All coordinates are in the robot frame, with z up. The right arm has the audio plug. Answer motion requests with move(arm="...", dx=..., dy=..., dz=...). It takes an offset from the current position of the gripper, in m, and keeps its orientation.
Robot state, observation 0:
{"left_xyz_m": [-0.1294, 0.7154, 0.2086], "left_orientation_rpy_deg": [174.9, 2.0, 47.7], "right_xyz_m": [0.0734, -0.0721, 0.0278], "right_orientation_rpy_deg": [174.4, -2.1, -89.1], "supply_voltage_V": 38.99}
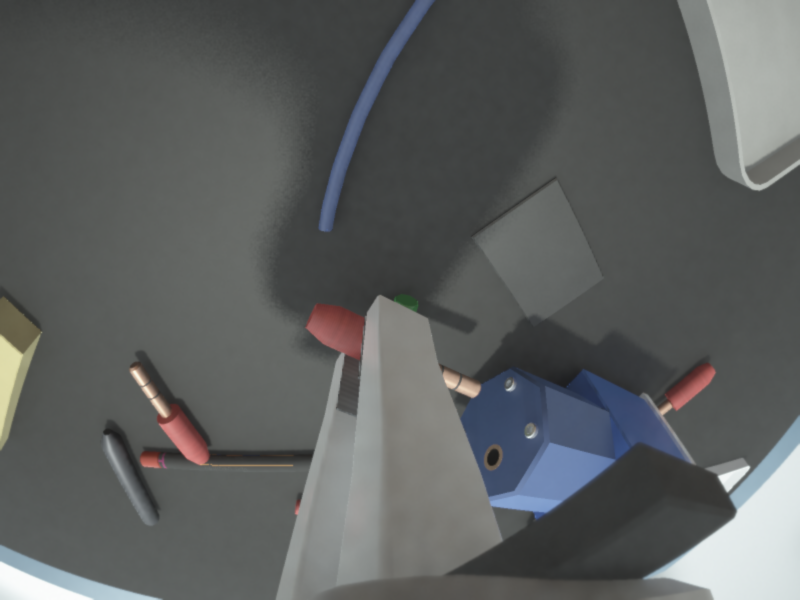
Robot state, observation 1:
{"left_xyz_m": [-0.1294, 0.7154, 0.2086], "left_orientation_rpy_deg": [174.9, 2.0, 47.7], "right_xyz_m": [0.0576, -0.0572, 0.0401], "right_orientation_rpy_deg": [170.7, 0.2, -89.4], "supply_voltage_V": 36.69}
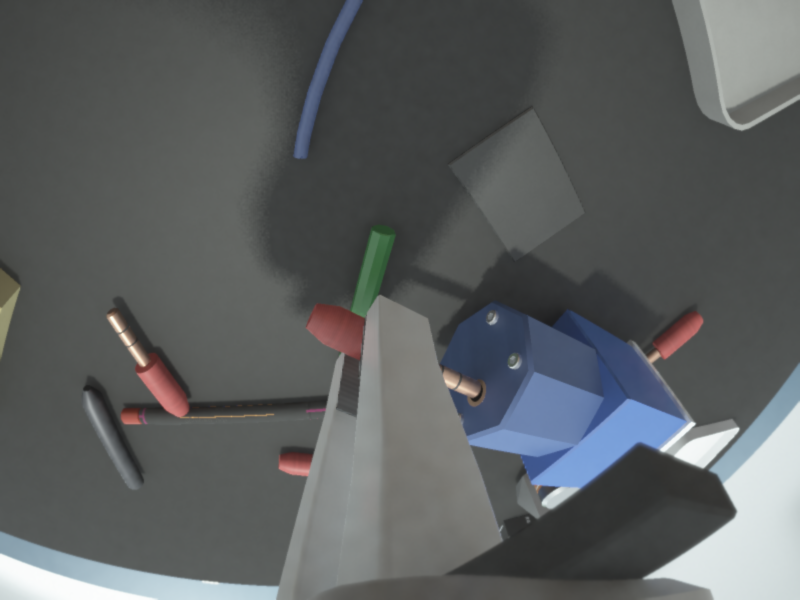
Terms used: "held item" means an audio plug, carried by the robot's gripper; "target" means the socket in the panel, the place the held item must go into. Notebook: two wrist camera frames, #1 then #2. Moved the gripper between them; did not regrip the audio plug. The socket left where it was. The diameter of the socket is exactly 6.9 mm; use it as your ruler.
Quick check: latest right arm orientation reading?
[170.7, 0.2, -89.4]
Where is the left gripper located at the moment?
[-0.1294, 0.7154, 0.2086]
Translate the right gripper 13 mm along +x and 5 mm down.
move(arm="right", dx=0.0130, dy=0.0000, dz=-0.0050)
